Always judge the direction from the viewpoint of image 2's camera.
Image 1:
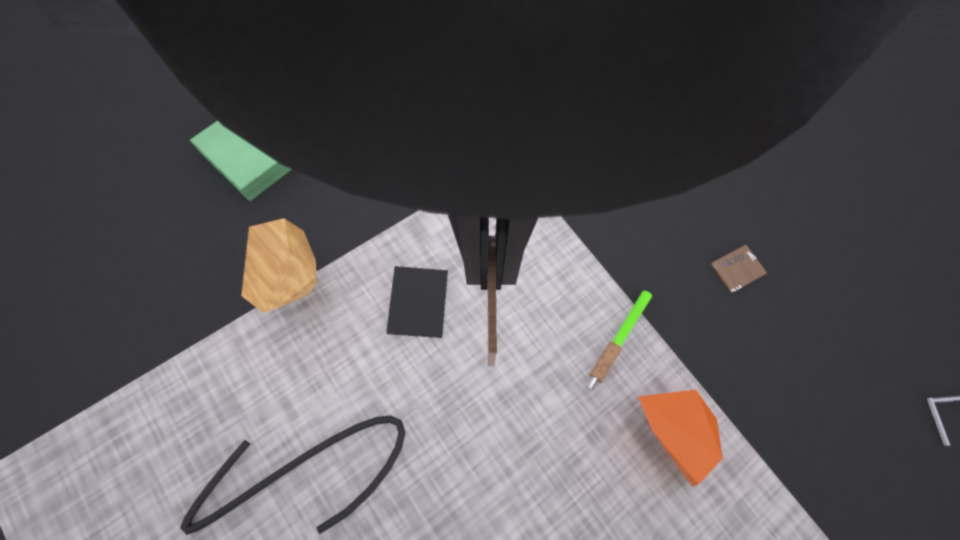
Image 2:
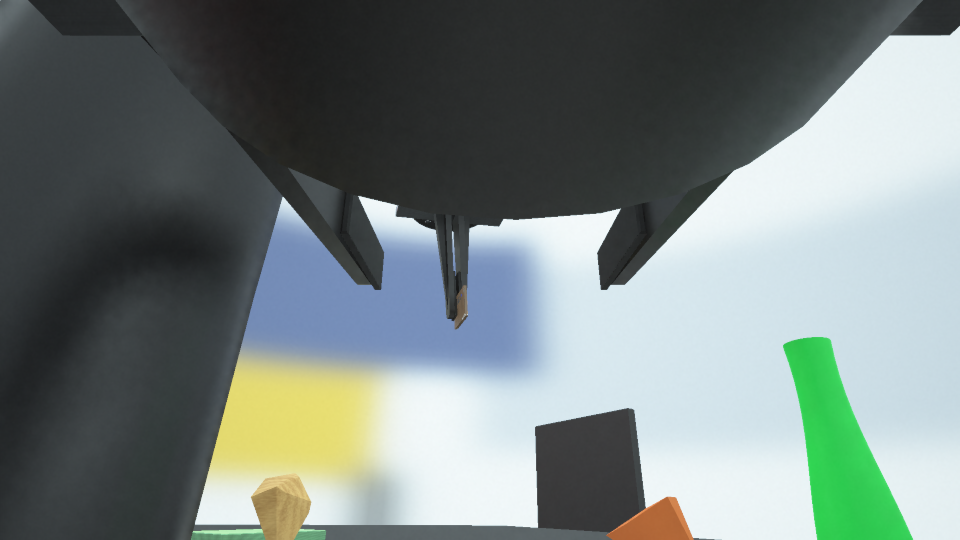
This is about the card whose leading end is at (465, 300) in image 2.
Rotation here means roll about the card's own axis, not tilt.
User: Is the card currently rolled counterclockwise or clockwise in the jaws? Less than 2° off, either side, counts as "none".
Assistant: none
